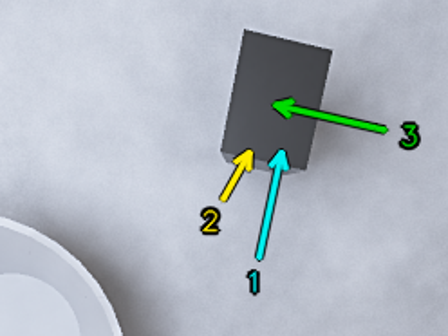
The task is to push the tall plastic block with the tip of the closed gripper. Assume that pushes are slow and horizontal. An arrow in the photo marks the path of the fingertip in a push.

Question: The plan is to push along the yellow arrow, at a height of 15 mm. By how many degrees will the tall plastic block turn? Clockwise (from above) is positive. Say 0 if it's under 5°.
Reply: 0
